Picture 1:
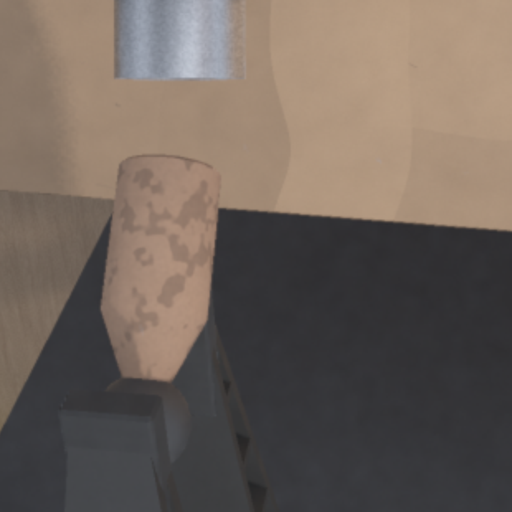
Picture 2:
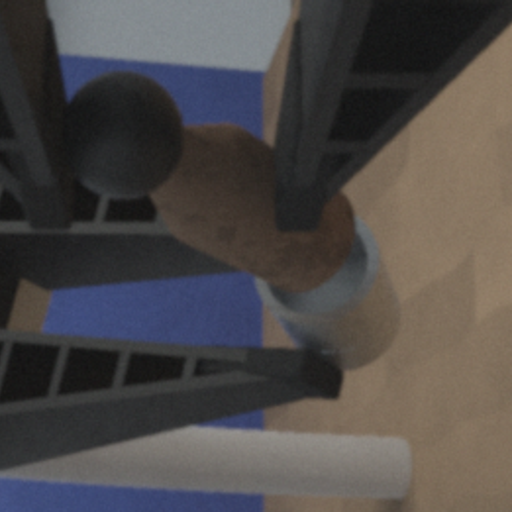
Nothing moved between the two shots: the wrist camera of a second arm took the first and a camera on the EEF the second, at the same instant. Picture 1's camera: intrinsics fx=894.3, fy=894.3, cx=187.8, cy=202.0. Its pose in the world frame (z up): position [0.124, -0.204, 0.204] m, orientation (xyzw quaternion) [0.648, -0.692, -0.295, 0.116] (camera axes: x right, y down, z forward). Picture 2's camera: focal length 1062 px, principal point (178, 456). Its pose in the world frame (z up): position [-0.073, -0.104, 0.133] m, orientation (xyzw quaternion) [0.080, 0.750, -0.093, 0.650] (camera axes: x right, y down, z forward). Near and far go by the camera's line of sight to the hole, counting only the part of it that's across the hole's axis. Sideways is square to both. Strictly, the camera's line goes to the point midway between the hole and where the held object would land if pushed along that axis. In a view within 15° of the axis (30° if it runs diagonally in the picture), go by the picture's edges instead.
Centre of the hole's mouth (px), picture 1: (179, 79)
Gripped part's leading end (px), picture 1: (170, 169)
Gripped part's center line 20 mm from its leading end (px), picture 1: (155, 303)
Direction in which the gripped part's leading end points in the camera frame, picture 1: [0.10, -0.97, 0.24]
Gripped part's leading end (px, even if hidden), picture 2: (309, 239)
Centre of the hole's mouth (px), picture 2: (315, 264)
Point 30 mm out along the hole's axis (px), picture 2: (264, 171)
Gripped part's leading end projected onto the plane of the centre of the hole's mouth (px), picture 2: (328, 275)
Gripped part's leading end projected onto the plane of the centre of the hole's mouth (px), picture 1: (170, 79)

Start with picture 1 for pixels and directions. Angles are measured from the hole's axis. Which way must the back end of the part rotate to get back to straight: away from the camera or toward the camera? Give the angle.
Away from the camera, 21°

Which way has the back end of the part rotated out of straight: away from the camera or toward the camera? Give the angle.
Toward the camera, 21°

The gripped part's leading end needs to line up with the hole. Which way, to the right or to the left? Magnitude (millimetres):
Right, 1.4 mm

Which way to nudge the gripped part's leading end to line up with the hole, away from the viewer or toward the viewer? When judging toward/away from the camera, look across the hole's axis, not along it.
Toward

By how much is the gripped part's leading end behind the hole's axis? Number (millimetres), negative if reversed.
2.3

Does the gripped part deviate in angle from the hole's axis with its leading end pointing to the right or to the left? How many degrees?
Right, 6°

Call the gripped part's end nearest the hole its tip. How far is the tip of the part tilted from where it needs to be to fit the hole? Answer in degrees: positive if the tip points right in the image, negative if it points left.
+6°
